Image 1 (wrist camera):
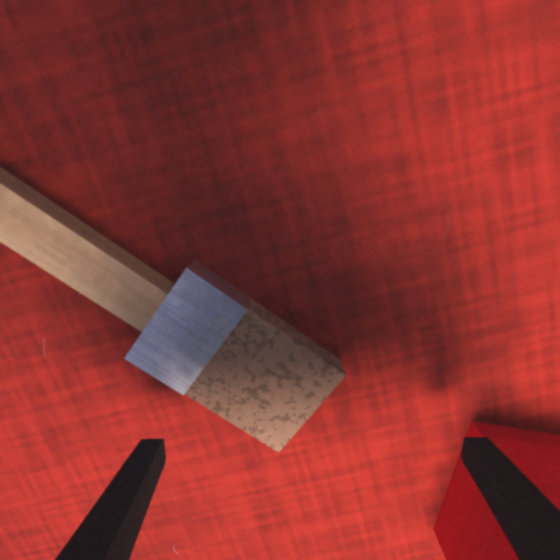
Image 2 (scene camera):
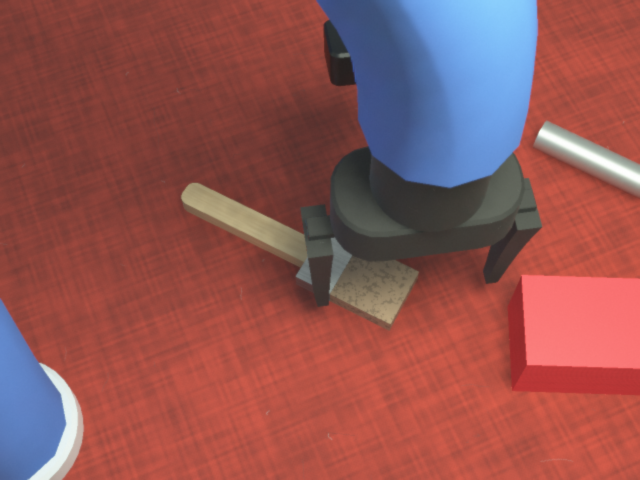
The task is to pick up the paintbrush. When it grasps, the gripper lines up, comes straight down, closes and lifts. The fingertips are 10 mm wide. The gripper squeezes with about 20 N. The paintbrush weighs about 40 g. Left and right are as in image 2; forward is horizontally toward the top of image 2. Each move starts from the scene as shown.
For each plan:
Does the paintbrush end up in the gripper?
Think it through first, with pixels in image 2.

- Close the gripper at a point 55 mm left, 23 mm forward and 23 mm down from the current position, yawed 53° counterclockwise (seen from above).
Open fingertips: [283, 332] and [357, 211]
Their height above the table: 7 mm
Way in: clear.
The fingers overlap it by 6 mm from their tips.
Width at the pads: 43 mm
Once gripped, the pads press on it head-on.
Weight: about 40 g
Center of mass: [312, 255], 11 mm horizontally from the middle of where it's gripped
The pads can hold that.
Answer: Yes

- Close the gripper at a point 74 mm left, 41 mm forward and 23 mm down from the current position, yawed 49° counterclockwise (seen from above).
Open fingertips: [250, 304] and [333, 191]
Their height above the table: 6 mm
Way in: clear.
The fingers overlap it by 6 mm from their tips.
Width at the pads: 18 mm
Once gripped, the pads press on it head-on.
Weight: about 40 g
Center of mass: [312, 255], 14 mm horizontally from the middle of where it's gripped
The pads can hold that.
Answer: Yes

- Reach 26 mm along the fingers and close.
Open fingertips: [327, 314] and [478, 293]
Their height above the table: 3 mm
Way in: clear.
The fingers overlap it by 9 mm from their tips.
They meet a corner or a slope.
That's too steep for friction to hold.
Answer: No

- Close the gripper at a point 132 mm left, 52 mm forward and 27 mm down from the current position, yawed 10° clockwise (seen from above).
Open fingertips: [136, 233] and [284, 236]
Their height above the table: 2 mm
Way in: a finger hits the paintbrush at [284, 225].
Answer: No

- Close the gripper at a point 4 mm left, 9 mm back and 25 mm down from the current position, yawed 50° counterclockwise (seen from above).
Open fingertips: [358, 379] and [434, 256]
Their height above the table: 4 mm
Way in: clear.
The fingers overlap it by 8 mm from their tips.
Width at the pads: 42 mm
Once gripped, the pads press on it head-on.
Weight: about 40 g
Center of mass: [312, 255], 69 mm horizontally from the middle of where it's gripped
The pads can hold that.
Answer: Yes

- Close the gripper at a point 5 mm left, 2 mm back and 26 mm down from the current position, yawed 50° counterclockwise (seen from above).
Open fingertips: [356, 369] and [433, 247]
Their height above the table: 4 mm
Way in: clear.
The fingers overlap it by 8 mm from their tips.
Width at the pads: 42 mm
Once gripped, the pads press on it head-on.
Weight: about 40 g
Center of mass: [312, 255], 68 mm horizontally from the middle of where it's gripped
The pads can hold that.
Answer: Yes

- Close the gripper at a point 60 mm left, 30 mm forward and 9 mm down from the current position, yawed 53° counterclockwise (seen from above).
Open fingertips: [275, 315] and [350, 193]
Their height above the table: 20 mm
Way in: clear.
Between the pads: nothing. They close 7 mm short of it.
Answer: No

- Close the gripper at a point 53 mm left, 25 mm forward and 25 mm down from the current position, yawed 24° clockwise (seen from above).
Open fingertips: [251, 250] and [397, 288]
Their height above the table: 4 mm
Way in: a finger hits the paintbrush at [399, 278].
Answer: No
